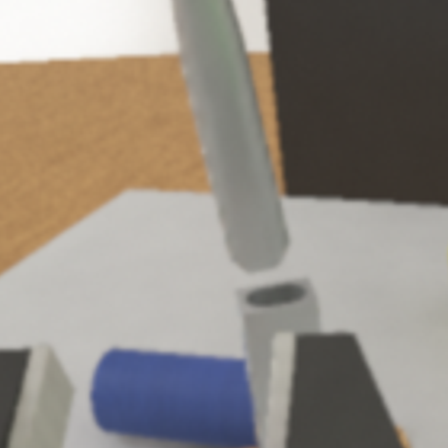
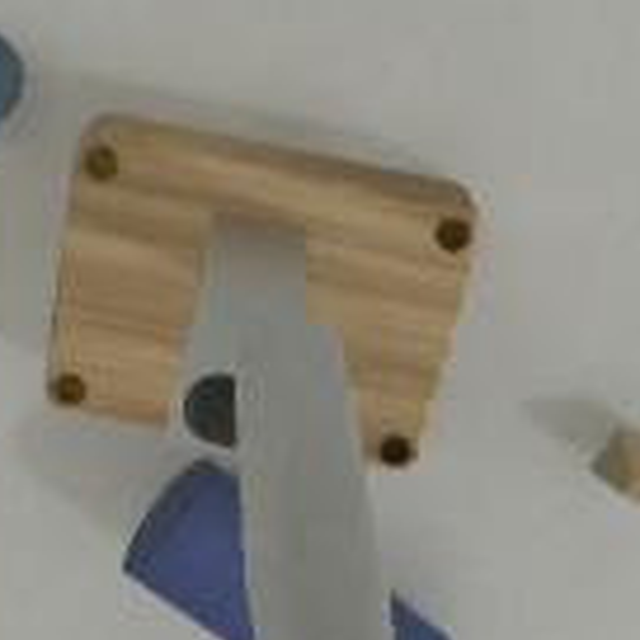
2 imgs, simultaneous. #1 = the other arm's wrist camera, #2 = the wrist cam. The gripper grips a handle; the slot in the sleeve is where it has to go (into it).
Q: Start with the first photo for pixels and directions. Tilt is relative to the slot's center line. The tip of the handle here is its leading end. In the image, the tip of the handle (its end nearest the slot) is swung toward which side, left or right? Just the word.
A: right
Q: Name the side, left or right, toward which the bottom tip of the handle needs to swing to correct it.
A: left
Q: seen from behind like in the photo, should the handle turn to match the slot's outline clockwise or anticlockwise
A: anticlockwise
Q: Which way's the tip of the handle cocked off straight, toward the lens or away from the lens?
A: Toward
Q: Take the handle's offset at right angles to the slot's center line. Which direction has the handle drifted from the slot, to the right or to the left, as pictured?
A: It has drifted to the left.
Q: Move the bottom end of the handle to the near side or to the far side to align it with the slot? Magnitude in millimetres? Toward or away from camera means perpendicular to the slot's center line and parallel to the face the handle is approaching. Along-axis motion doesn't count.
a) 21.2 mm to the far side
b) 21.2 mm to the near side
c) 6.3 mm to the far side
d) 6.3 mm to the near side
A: a
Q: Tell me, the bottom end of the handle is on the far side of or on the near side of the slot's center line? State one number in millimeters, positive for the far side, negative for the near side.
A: -21.2
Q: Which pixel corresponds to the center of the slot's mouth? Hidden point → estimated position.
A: (276, 295)
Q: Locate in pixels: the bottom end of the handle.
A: (263, 266)
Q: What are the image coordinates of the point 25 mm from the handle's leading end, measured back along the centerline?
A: (237, 157)
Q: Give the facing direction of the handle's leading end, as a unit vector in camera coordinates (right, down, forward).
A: [0.18, 0.89, 0.43]
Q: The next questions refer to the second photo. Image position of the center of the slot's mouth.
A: (234, 412)
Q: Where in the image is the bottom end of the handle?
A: (285, 334)
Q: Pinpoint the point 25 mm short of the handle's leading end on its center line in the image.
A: (299, 441)
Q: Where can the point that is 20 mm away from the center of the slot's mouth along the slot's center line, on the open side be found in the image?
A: (226, 480)
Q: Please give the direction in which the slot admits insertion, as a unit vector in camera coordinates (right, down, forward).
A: [0.01, -0.44, 0.90]
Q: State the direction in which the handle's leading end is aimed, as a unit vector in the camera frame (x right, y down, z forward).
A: [-0.07, -0.52, 0.85]
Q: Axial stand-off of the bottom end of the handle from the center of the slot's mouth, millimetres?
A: 17.1 mm
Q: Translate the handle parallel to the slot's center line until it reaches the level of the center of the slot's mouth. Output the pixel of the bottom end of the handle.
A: (288, 286)
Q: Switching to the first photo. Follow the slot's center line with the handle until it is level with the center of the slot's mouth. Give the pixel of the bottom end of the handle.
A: (272, 336)
